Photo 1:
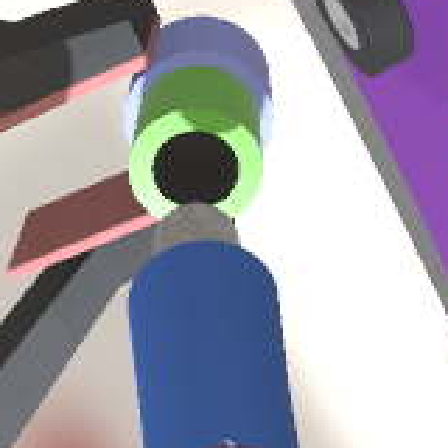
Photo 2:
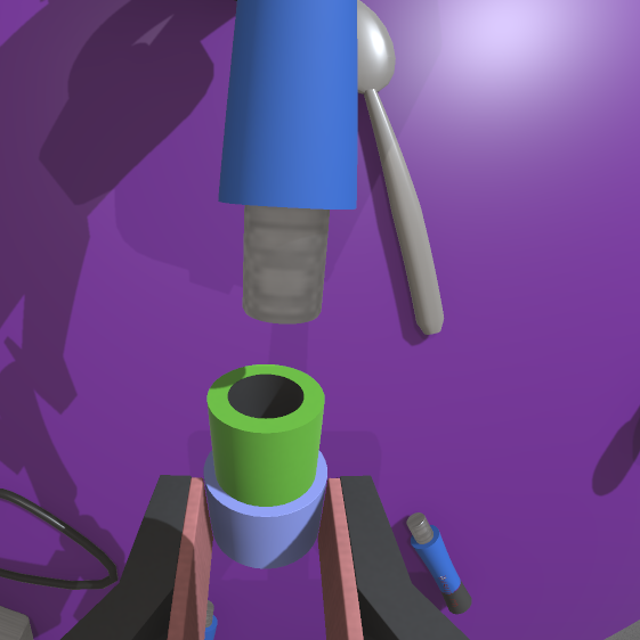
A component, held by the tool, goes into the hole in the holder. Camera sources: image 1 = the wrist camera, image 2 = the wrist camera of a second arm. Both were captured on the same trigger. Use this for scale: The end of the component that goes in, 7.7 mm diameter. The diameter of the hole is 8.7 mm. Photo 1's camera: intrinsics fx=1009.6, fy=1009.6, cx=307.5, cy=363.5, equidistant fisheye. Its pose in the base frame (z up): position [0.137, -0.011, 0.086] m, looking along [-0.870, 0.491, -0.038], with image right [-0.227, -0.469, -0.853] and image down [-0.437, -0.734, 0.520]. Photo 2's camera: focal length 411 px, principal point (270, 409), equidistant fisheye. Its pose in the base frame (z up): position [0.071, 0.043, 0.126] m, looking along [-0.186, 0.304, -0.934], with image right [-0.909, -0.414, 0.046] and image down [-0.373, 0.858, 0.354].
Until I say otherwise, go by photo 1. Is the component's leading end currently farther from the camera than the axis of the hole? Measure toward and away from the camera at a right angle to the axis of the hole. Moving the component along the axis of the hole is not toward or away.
Yes
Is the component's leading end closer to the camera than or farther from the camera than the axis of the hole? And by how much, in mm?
Farther, 2 mm
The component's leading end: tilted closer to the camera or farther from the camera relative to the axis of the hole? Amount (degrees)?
Farther, 1°
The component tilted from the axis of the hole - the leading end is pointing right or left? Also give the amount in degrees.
Left, 5°
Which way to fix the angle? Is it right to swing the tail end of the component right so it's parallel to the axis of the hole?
No
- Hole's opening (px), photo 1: (195, 170)
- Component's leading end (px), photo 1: (195, 238)
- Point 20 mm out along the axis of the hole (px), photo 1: (189, 281)
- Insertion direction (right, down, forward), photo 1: [-0.07, -0.61, 0.79]
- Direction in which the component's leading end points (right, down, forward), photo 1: [-0.15, -0.61, 0.78]
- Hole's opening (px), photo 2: (265, 394)
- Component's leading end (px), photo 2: (281, 310)
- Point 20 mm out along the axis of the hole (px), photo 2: (266, 214)
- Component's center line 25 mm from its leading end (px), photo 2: (294, 53)
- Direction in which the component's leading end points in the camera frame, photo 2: [-0.04, 0.84, 0.55]
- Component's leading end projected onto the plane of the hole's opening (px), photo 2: (279, 397)
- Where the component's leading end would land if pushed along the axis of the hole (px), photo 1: (198, 184)
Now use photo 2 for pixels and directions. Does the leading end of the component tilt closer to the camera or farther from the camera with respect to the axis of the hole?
Closer
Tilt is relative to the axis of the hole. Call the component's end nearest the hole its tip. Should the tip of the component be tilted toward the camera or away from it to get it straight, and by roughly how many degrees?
Away from the camera, 4°
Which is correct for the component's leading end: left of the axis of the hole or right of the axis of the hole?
Right
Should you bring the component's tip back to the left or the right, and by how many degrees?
The right, 2°
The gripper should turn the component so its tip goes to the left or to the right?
So the tip goes to the right.
